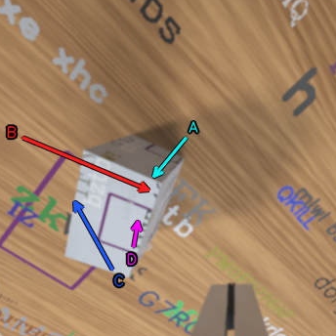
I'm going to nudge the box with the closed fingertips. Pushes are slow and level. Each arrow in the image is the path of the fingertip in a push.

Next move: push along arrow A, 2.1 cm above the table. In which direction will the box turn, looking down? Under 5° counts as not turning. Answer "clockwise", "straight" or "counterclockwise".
straight
